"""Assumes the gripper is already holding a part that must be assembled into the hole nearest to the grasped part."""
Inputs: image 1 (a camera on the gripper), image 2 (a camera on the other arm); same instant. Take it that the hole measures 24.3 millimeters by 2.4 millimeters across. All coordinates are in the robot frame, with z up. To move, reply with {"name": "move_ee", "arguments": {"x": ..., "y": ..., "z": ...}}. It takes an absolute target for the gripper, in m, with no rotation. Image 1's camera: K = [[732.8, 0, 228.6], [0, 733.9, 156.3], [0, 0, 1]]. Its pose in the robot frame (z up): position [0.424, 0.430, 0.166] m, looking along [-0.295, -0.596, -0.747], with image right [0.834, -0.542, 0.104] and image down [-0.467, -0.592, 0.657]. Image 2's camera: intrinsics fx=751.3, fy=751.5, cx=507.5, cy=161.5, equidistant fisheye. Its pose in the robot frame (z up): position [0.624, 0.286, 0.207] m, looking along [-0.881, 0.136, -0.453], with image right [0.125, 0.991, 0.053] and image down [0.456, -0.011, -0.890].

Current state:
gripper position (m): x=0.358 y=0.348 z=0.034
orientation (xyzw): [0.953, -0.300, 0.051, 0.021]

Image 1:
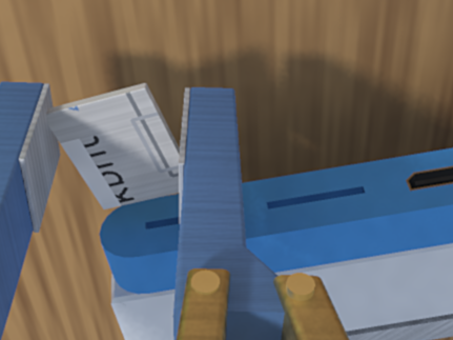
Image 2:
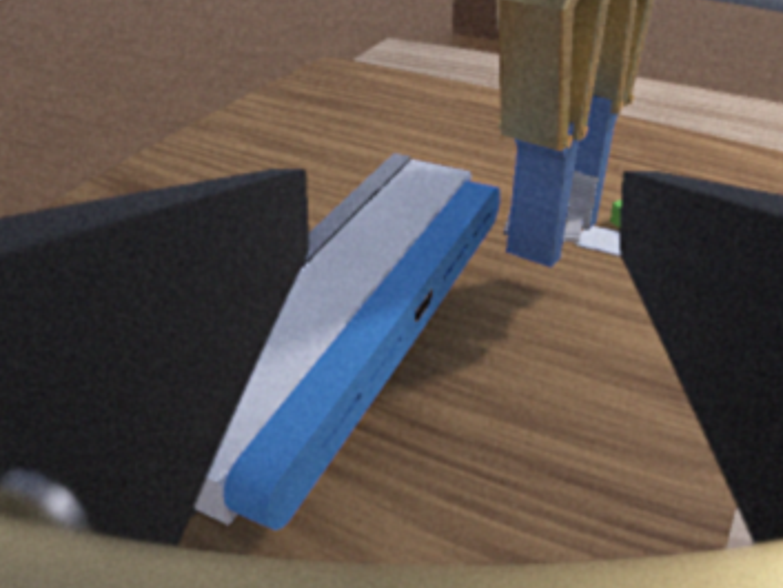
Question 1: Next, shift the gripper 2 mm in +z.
{"name": "move_ee", "arguments": {"x": 0.358, "y": 0.348, "z": 0.036}}
